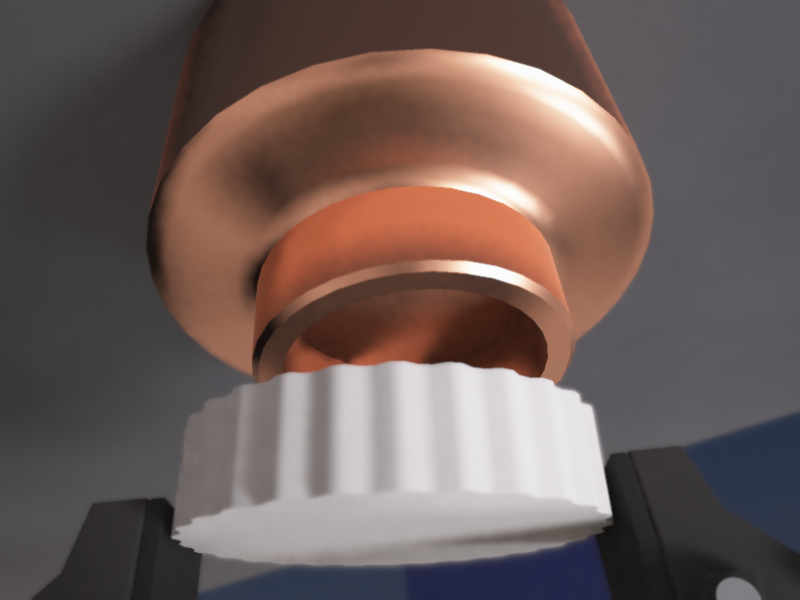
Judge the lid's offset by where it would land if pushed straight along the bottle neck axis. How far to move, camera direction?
4.0 mm away from the camera.
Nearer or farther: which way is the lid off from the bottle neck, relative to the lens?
Nearer
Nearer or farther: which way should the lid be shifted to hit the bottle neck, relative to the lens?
Farther
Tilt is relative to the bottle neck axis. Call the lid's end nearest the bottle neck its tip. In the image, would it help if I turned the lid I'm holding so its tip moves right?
No
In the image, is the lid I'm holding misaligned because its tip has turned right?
Yes
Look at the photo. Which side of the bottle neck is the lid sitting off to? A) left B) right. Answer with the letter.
A
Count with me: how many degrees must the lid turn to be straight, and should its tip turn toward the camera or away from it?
10 degrees, away from the camera.
